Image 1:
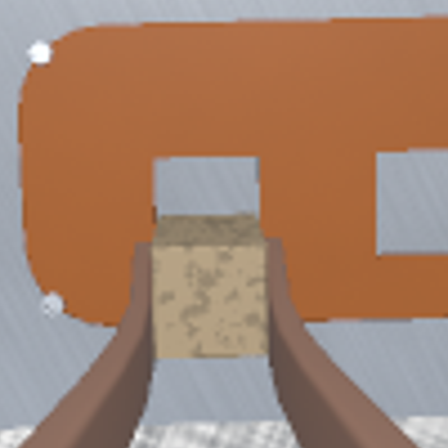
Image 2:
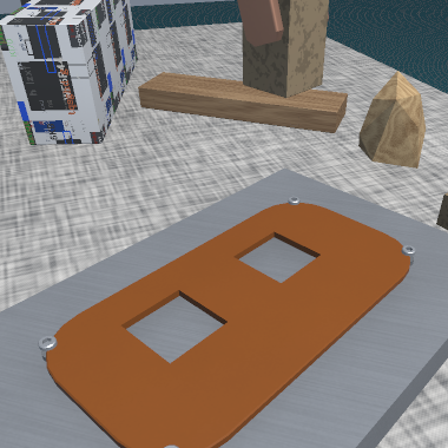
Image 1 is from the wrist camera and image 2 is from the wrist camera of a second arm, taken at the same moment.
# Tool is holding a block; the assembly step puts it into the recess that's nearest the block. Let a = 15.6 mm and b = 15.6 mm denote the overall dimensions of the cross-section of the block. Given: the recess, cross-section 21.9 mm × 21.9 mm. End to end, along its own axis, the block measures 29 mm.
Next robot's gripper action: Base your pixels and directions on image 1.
It's lined up and straight, so slide it straight in.

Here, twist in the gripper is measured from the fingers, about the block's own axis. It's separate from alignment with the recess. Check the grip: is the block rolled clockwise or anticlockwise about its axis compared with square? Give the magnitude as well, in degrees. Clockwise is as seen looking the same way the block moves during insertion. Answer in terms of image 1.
0°

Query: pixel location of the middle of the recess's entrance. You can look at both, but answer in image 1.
(207, 209)

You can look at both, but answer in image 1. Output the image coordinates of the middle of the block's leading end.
(208, 262)

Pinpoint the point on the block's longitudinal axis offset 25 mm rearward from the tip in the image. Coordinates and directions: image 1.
(209, 296)

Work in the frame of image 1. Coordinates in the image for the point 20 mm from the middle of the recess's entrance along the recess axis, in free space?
(207, 224)

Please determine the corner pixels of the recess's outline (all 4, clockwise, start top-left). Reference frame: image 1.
(153, 158), (258, 155), (260, 258), (156, 261)

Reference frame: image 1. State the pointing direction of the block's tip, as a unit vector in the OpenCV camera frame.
[-0.02, -0.16, 0.99]

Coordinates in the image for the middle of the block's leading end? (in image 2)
(282, 85)

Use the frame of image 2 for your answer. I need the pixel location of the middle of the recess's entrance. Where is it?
(277, 255)

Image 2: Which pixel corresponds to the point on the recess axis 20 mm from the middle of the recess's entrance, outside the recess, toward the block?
(279, 205)

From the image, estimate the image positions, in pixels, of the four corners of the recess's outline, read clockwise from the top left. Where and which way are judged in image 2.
(233, 256), (274, 231), (321, 254), (281, 283)

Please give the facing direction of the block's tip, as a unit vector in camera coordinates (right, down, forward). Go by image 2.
[-0.02, 0.78, 0.63]

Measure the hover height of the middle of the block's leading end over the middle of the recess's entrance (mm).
58.1 mm

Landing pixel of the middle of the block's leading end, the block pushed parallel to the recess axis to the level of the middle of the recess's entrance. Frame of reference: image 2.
(277, 255)

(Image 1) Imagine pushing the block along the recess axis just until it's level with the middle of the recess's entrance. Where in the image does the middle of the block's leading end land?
(207, 209)
